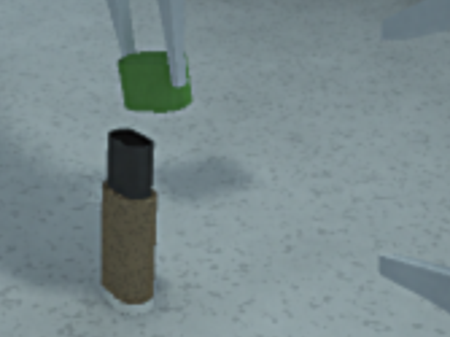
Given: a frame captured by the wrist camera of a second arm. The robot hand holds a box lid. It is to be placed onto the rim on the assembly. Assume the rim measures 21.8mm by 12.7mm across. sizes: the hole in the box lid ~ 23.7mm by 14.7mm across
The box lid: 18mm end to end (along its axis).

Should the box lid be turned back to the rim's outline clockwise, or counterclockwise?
clockwise
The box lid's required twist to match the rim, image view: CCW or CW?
CW
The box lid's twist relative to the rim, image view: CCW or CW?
CCW
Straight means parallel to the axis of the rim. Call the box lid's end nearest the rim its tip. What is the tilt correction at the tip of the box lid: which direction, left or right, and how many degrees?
Left, 10°
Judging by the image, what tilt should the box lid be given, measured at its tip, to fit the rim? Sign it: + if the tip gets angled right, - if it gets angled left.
-10°
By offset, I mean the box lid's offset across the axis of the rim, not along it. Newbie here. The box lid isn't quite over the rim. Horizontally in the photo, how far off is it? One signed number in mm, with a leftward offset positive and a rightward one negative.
-10.3 mm
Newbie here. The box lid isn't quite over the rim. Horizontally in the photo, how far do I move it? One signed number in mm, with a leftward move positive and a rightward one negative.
+10.3 mm
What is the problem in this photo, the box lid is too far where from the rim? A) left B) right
B
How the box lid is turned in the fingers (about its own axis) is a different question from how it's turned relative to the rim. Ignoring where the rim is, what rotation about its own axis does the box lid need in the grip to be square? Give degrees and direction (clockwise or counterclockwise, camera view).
21° clockwise
